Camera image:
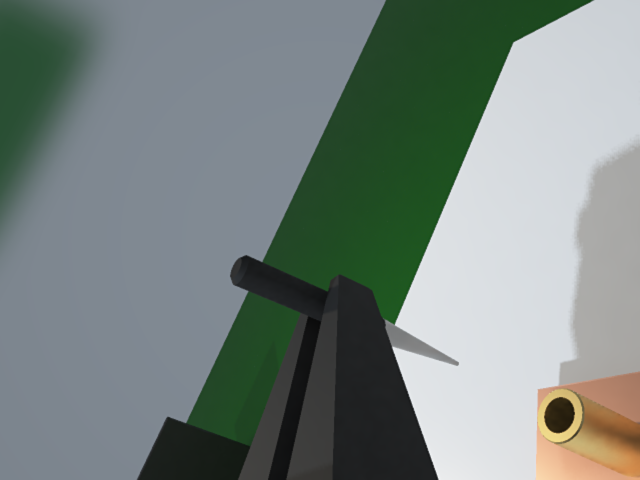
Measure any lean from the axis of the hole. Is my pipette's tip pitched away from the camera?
Yes.
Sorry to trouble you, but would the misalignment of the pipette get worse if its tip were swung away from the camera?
Yes
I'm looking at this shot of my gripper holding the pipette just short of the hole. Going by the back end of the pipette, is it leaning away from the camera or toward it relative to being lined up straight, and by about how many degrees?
Toward the camera, 8°
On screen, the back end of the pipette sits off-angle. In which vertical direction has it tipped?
Down
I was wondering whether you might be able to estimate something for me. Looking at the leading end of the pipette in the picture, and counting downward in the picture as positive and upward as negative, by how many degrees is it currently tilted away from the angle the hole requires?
-2°
